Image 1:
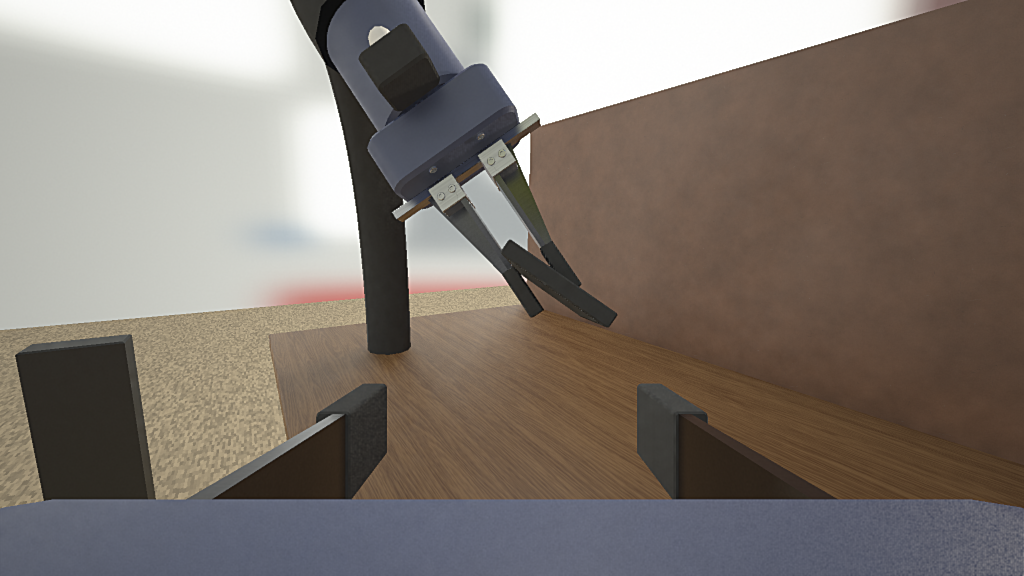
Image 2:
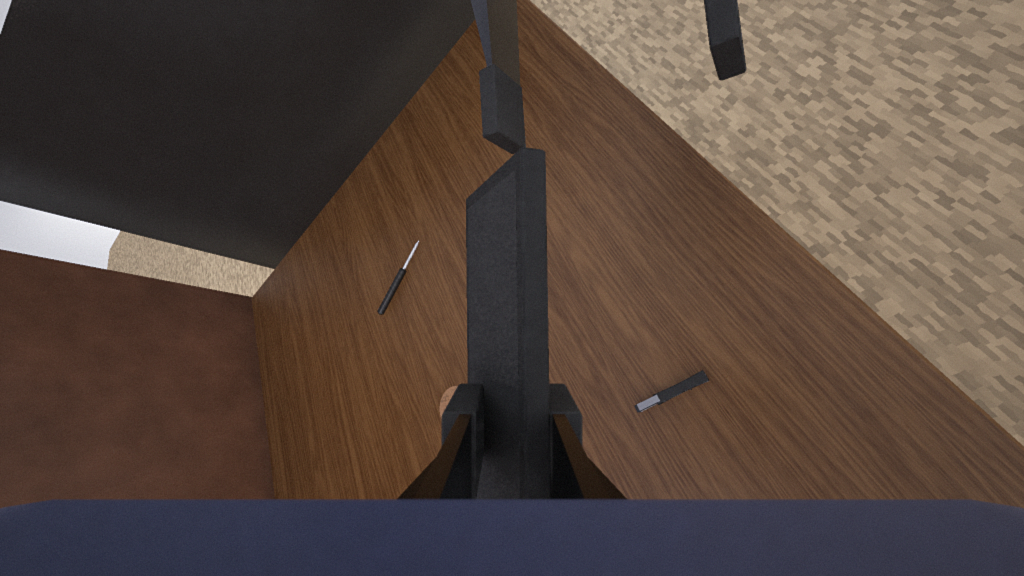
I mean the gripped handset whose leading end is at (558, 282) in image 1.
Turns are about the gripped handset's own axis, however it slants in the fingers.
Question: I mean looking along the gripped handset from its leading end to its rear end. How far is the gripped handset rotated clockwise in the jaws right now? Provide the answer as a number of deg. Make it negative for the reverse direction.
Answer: -21
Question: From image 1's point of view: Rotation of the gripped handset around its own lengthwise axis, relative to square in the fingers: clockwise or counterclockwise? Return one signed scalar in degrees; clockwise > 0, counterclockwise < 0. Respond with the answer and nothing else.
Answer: -21
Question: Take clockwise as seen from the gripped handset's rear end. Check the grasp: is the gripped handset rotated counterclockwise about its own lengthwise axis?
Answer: No
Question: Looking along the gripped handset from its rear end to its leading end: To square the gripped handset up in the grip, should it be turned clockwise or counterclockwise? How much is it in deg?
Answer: Counterclockwise, 21°
